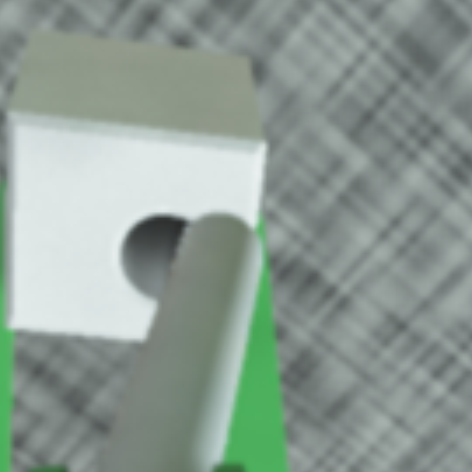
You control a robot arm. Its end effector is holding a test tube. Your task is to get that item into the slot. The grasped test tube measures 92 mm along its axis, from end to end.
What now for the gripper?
Swing the test tube's tail end 7.2 degrees right and 2.8 degrees farther from the camera, pivoting on its tip. Shift the test tube 7.0 mm left and 7.5 mm farther from the camera. Then guide it straight in.
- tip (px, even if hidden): (222, 250)
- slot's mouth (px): (165, 260)
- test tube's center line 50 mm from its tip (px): (169, 434)
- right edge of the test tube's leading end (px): (259, 250)
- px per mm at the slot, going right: 7.8
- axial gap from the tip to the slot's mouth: 16.5 mm
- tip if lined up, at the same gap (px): (165, 312)
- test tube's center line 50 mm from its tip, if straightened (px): (242, 458)
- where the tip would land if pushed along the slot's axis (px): (217, 202)
